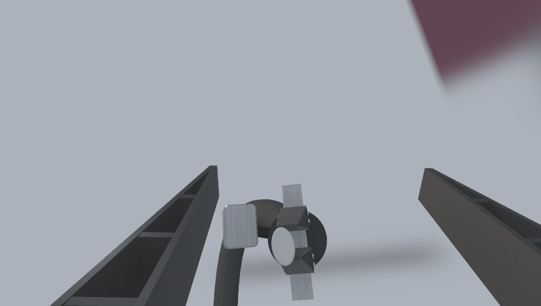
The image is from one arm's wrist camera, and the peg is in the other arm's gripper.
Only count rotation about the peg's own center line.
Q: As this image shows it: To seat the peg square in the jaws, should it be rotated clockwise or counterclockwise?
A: clockwise
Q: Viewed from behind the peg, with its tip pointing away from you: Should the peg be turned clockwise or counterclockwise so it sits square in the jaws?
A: counterclockwise
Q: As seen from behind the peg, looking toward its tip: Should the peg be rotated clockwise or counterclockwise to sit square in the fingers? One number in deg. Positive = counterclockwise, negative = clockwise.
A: 4
